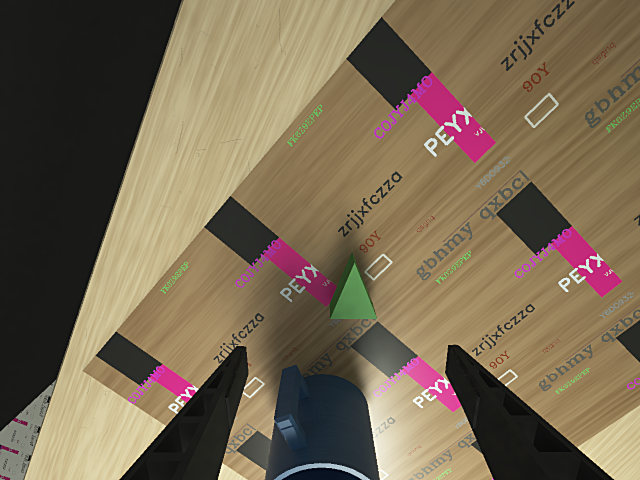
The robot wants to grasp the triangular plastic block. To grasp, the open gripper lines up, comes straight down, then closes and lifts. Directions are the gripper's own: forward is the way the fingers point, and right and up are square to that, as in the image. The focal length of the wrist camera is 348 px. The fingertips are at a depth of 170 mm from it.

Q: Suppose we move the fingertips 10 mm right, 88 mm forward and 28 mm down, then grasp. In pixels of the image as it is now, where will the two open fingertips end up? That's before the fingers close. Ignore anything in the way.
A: (287, 318) and (416, 317)

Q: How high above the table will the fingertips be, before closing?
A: 16 mm

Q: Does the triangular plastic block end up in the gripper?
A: Yes.
